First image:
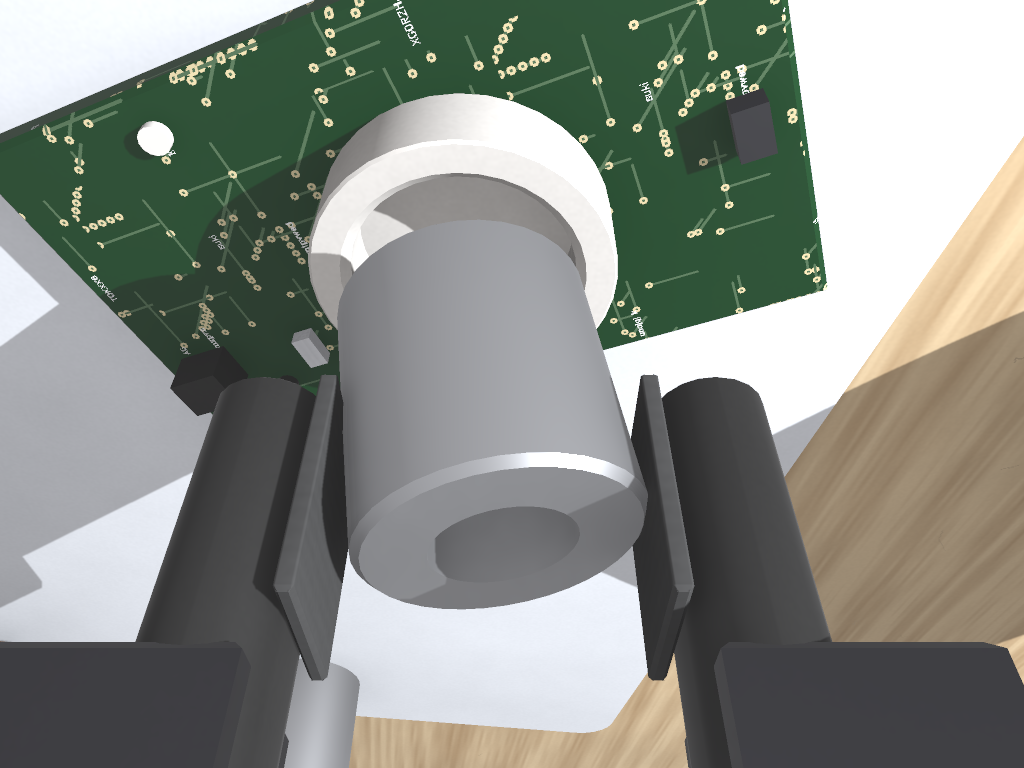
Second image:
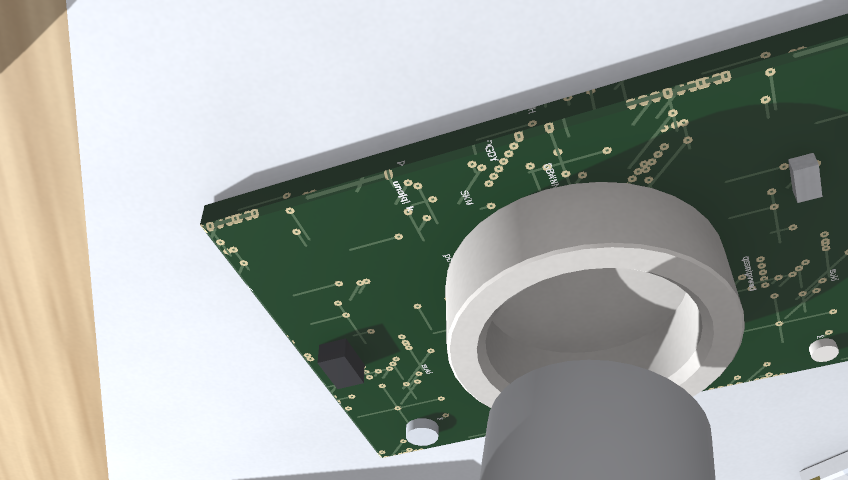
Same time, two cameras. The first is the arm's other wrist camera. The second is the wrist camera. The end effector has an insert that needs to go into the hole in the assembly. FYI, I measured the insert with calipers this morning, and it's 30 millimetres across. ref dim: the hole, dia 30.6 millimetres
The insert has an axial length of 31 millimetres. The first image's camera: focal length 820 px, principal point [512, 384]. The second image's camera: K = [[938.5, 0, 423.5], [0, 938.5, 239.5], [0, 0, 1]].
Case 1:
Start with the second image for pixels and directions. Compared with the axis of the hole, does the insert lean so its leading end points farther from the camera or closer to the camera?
Farther

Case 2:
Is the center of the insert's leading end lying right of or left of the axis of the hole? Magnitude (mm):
Left, 1.5 mm

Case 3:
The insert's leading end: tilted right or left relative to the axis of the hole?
Right

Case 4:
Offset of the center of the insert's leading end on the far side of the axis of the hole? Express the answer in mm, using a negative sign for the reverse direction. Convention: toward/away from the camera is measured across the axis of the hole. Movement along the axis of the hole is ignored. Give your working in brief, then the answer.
The second image: leading end at [597, 436], hole at [594, 347]
The first image: leading end at [462, 316], hole at [463, 280]
Let g be the gap along the axis, d the offset away from the second image's camera, and s the offset to the right in the second image
s ≈ -1.5 mm
In the second image it looks 11.9 mm out along the axis: 0.8 g + 0.61 d = 11.9
In the first image it looks 4.3 mm out along the axis: 0.63 g - 0.74 d + 0.24 s = 4.3
Solving: g = 11.9 mm, d = 3.9 mm
Answer: 3.9
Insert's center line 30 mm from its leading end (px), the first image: [501, 534]
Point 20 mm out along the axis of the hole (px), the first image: [456, 387]
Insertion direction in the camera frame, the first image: [0.00, -0.72, 0.70]
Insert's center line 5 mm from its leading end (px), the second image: [596, 466]
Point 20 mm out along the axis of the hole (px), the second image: [614, 472]
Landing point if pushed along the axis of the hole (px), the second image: [586, 365]
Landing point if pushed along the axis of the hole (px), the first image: [466, 256]

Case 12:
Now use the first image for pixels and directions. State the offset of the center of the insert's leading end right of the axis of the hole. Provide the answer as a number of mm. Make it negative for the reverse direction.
0.2
